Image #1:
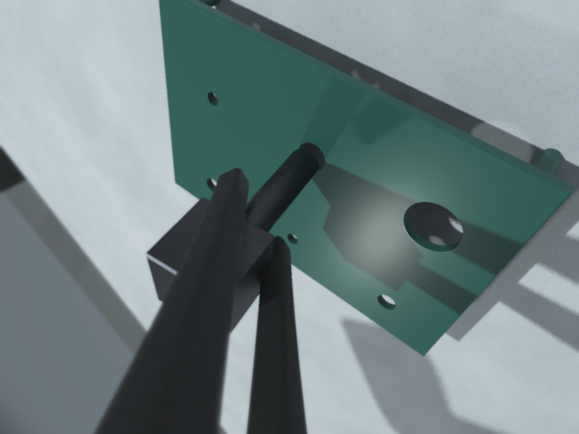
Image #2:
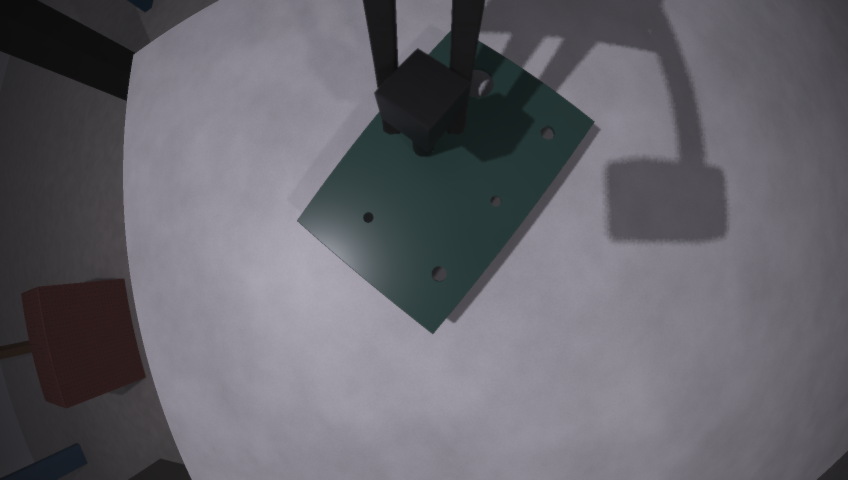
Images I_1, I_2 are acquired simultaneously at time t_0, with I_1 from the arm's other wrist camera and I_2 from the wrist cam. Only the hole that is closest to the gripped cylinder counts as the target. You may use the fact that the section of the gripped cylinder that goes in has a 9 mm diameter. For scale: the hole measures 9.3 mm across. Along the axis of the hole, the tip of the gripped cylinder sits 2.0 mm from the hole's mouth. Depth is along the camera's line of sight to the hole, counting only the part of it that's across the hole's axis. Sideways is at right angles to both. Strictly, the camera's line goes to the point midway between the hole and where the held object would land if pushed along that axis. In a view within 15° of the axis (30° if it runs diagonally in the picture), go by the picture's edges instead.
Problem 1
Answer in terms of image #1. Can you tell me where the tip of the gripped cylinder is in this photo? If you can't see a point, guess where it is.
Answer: (305, 160)

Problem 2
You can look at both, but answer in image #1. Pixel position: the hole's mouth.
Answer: (311, 156)

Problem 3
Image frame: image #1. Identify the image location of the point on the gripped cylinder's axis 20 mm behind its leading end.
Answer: (269, 203)

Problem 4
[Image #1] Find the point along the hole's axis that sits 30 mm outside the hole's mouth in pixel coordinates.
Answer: (244, 212)

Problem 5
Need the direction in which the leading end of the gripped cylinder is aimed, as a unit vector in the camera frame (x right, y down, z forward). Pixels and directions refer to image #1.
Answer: [0.51, -0.64, 0.58]

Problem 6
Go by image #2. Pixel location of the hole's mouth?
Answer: (423, 146)

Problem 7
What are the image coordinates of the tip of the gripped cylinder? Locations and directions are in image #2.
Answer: (423, 147)

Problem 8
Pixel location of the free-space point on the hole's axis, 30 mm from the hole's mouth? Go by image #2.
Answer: (413, 123)

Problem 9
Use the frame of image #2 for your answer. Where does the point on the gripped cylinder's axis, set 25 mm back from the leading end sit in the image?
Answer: (423, 124)

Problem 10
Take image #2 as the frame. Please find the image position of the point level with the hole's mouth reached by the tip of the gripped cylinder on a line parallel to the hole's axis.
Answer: (423, 148)

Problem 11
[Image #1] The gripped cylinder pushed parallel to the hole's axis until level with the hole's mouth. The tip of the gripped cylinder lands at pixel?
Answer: (309, 157)

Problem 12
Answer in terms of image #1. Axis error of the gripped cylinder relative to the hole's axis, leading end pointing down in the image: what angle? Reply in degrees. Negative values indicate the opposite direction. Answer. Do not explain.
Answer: -7.3

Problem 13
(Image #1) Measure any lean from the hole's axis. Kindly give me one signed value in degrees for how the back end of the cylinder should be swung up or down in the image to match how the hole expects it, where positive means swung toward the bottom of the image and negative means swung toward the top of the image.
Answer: -7.3°

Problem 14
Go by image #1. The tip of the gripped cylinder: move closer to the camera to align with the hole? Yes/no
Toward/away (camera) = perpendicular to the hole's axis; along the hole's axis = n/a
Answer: yes

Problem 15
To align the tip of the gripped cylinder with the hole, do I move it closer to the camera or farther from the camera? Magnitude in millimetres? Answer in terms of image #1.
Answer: 0.8 mm closer
